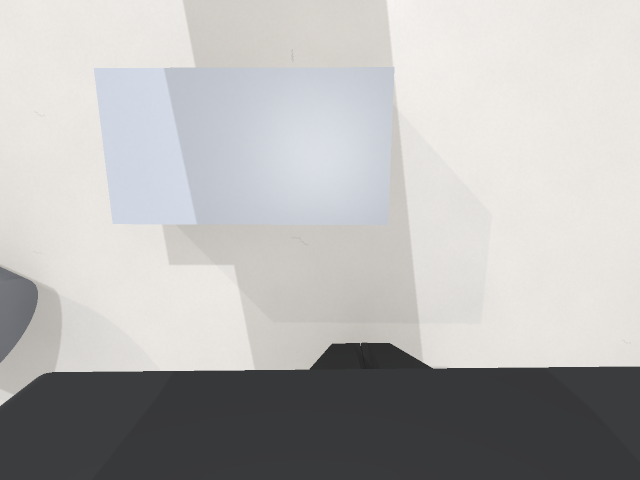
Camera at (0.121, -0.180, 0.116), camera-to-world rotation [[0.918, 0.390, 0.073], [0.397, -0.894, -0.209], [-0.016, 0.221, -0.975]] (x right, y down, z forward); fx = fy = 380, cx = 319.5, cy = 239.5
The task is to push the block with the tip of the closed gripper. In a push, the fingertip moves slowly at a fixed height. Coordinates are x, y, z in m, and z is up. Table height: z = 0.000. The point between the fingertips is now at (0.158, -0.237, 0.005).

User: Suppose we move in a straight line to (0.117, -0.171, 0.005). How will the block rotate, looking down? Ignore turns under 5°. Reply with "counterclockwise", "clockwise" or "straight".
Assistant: counterclockwise
